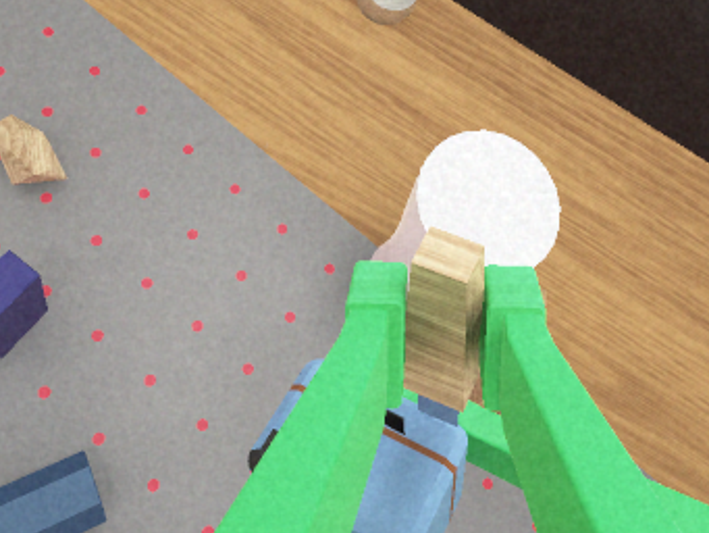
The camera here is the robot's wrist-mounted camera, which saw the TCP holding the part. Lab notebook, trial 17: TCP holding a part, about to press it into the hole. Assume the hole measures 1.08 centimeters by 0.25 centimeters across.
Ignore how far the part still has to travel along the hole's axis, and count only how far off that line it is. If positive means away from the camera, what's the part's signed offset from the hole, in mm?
-1.2 mm
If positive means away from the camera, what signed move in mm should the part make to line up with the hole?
+1.2 mm
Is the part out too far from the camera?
No
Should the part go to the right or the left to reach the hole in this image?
The left
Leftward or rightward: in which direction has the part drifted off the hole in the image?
Rightward
